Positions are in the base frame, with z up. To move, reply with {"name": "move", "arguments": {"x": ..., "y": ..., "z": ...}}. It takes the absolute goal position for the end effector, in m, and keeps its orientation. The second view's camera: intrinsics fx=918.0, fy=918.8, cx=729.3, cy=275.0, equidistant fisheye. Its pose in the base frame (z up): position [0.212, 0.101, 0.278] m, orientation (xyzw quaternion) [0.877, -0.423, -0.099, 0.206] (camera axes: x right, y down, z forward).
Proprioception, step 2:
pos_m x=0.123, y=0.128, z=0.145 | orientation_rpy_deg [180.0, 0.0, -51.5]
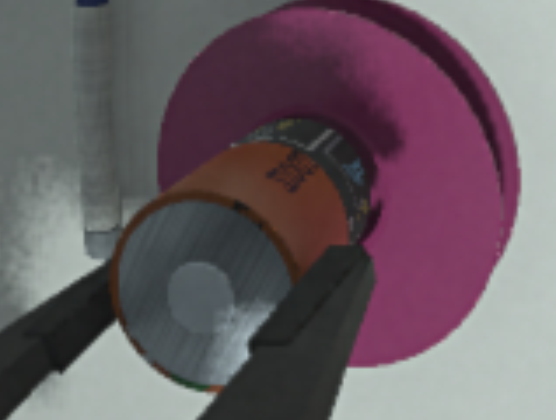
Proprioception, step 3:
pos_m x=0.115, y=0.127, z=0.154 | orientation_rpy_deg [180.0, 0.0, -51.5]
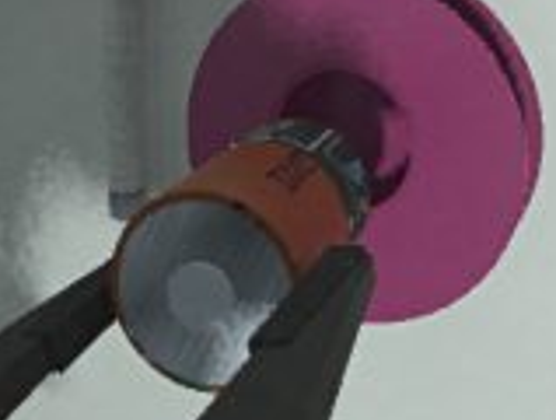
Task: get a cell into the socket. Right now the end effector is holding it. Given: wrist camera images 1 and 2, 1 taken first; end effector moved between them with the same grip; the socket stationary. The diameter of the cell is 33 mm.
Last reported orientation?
[180.0, 0.0, -51.5]
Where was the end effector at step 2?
x=0.123, y=0.128, z=0.145
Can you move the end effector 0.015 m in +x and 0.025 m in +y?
{"name": "move", "arguments": {"x": 0.130, "y": 0.152, "z": 0.154}}
